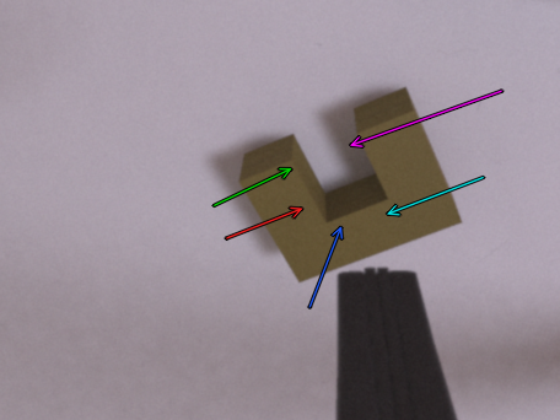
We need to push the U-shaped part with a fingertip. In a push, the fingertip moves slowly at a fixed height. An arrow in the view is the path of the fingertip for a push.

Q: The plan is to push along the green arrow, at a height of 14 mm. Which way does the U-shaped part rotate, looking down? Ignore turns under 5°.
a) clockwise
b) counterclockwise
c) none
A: a
